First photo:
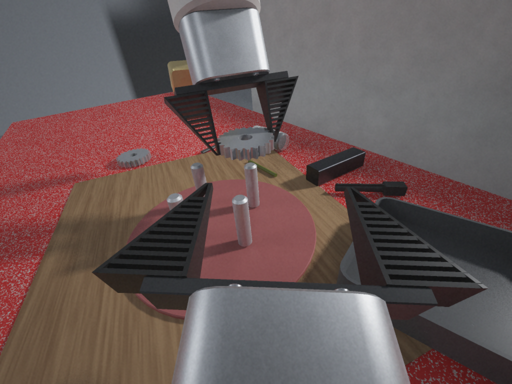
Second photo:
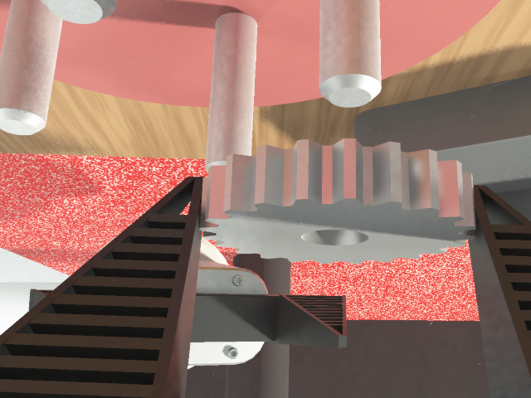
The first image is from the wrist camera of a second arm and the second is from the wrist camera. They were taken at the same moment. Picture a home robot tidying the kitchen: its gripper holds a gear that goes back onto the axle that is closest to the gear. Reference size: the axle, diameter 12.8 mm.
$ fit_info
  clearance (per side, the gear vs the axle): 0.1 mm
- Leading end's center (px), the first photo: (246, 147)
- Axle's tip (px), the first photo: (250, 164)
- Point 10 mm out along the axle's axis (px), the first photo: (249, 155)
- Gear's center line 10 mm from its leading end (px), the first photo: (245, 137)
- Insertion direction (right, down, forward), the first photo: [0.08, 0.83, 0.56]
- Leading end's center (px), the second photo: (334, 188)
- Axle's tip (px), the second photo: (349, 97)
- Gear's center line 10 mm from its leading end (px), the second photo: (334, 237)
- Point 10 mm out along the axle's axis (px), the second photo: (350, 142)
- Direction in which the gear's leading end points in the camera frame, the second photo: [0.04, -0.96, 0.29]
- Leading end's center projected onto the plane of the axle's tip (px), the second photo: (335, 100)
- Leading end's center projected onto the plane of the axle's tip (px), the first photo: (248, 165)
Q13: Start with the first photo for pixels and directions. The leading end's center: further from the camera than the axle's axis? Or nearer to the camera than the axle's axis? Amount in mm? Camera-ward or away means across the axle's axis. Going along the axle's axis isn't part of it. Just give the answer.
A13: 2 mm nearer
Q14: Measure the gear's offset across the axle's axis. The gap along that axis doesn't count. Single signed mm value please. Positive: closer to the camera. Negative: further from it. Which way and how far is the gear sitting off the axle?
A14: 2
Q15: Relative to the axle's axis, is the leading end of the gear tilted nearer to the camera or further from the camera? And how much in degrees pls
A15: 1 degree further
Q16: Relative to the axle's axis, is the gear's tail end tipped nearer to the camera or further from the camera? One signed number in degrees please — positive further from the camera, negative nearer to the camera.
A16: -1
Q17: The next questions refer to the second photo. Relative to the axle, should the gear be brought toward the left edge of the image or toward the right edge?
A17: It should be brought toward the right edge.
